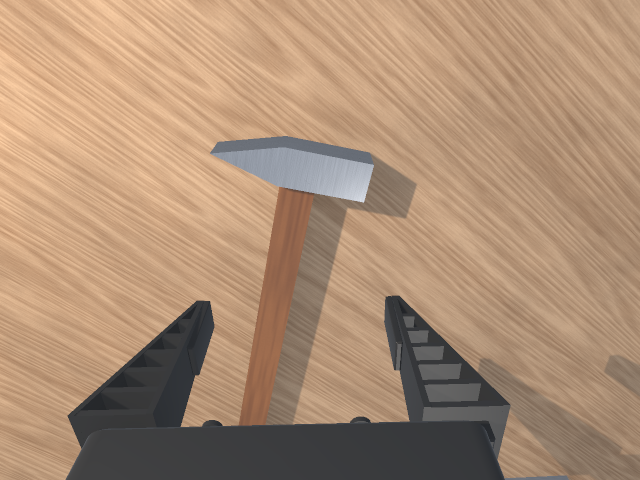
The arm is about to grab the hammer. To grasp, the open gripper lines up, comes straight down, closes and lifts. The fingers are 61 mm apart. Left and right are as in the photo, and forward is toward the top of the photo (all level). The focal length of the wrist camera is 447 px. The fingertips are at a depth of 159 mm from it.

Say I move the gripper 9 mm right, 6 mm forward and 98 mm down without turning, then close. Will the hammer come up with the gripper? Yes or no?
Yes
